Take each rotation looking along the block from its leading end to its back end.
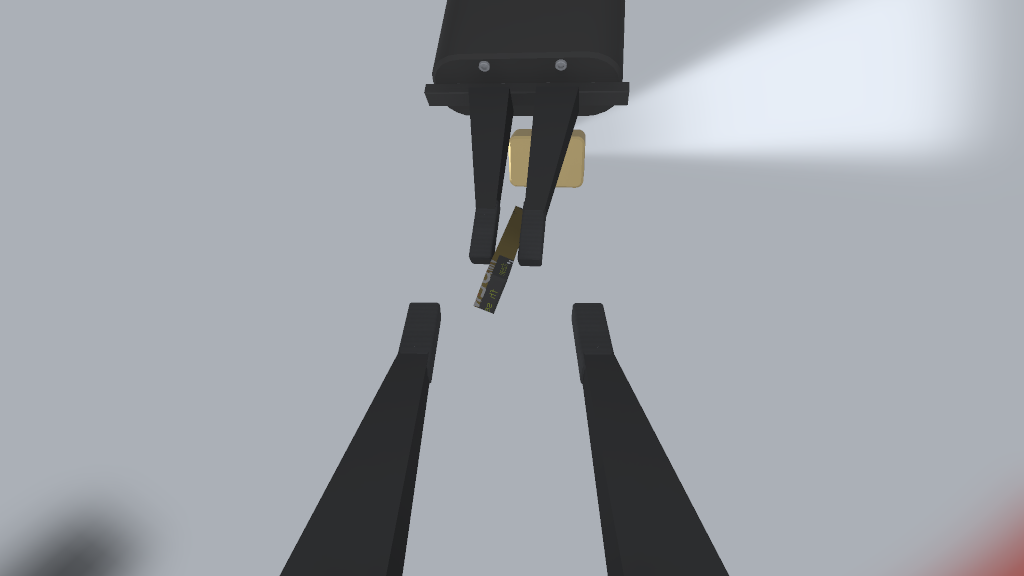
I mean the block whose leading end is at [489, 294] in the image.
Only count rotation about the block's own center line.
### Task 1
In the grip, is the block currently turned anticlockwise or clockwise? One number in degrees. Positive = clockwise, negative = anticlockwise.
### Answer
+21
